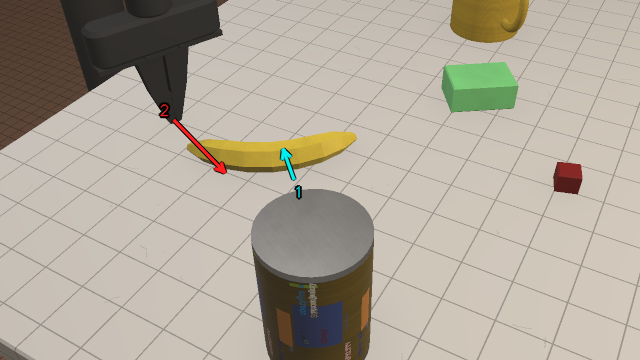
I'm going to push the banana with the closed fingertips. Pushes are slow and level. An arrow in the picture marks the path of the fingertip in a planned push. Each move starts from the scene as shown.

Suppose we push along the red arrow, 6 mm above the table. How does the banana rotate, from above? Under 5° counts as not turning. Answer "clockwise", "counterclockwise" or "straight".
counterclockwise

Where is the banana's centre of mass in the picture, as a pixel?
[271, 152]

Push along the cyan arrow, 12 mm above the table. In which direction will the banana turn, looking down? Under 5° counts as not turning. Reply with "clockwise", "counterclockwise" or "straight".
counterclockwise
